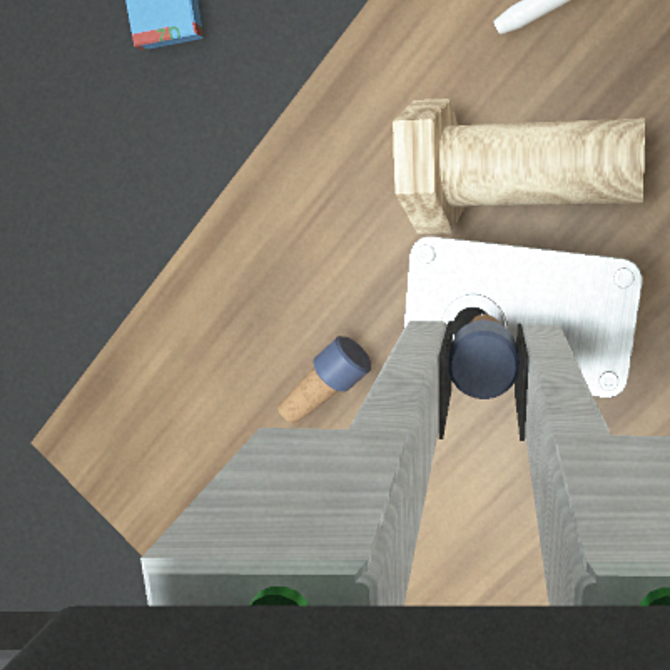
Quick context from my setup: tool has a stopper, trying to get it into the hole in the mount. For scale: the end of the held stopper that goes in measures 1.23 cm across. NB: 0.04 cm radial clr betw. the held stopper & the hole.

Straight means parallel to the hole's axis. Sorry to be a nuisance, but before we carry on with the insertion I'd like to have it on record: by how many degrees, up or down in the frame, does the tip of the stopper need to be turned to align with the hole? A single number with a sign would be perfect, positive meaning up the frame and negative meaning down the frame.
-8.7°

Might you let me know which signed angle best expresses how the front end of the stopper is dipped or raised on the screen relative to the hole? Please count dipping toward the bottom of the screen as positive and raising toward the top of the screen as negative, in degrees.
-8.7°

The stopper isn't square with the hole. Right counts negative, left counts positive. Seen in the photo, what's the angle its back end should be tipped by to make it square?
13.2°

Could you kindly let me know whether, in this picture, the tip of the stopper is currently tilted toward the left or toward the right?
The tip is tilted toward the left.
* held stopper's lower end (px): [484, 330]
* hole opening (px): [473, 328]
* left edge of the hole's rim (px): [452, 327]
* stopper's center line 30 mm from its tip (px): [484, 358]
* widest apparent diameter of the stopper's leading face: 33 px
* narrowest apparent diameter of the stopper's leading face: 32 px
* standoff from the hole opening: 5 mm
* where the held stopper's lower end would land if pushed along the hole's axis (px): [488, 329]
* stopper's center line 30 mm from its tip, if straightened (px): [455, 340]
